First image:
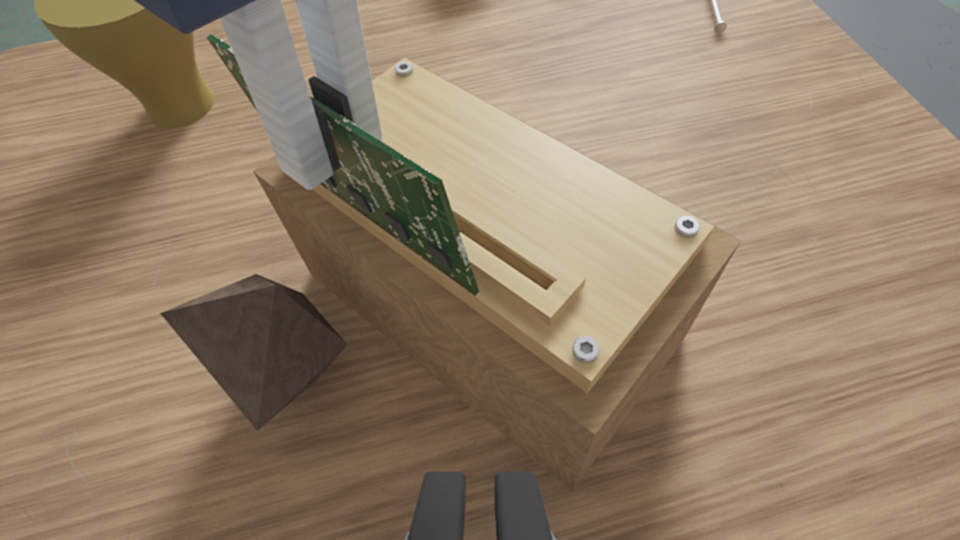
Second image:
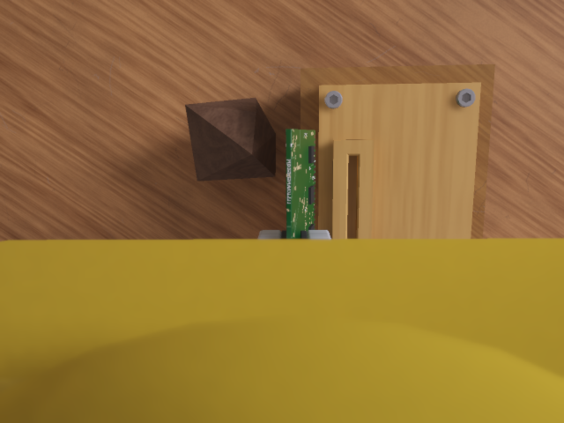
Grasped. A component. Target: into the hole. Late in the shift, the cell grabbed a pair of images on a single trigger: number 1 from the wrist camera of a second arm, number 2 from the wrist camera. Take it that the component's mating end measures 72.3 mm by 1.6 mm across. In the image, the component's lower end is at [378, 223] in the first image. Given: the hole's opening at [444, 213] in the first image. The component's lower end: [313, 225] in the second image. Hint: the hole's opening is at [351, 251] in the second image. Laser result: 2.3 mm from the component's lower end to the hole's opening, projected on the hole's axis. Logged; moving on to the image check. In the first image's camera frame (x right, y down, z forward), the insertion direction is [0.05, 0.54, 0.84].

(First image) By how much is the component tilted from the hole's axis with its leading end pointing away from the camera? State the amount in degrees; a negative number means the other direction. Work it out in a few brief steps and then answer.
Leading end at [378, 223]
30 mm back along its center line: [339, 152]
If it were straight, that would be at [352, 143]
The difference has a component of 5.8 px towards the camera
At about 3.05 px/mm, that's 5.8 / 3.05 = 1.9 mm
Its back end leans asin(1.9 / 30) = 4° that way, so its leading end points away from the camera
Answer: 4
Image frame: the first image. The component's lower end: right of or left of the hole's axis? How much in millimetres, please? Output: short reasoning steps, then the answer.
Leading end at [378, 223], hole at [444, 213]
Gap along the axis ≈ 2.3 mm
Pushed straight in, it lands at [380, 228]
Its miss has a component of 65.8 px left
Scale that way ≈ 3.59 px/mm
Offset = 65.8 / 3.59 = 18.3 mm
Answer: 18.3 mm left
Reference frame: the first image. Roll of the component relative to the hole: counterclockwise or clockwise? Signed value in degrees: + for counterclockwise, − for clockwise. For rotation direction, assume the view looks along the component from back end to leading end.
0
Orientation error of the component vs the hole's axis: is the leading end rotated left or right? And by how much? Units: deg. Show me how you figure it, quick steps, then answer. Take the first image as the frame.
Leading end at [378, 223]
30 mm back along its center line: [339, 152]
If it were straight, that would be at [352, 143]
The difference has a component of 14.8 px left
At about 4.42 px/mm, that's 14.8 / 4.42 = 3.3 mm
Its back end leans asin(3.3 / 30) = 6° that way, so its leading end points right
Answer: 6° right
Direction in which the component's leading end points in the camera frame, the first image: [0.14, 0.46, 0.88]
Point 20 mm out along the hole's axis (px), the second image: [355, 266]
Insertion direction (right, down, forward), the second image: [0.09, -0.18, 0.98]
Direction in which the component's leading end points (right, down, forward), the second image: [0.21, -0.17, 0.96]
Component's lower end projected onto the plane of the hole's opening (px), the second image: [313, 224]
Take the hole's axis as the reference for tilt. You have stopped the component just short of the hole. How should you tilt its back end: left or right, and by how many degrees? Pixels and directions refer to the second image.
Right, 7°
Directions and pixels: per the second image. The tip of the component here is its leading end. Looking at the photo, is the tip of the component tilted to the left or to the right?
To the right.
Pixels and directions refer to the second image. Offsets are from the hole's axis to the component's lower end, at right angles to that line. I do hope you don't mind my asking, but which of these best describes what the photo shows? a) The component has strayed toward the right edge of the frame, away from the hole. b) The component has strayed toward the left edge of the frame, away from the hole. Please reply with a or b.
b
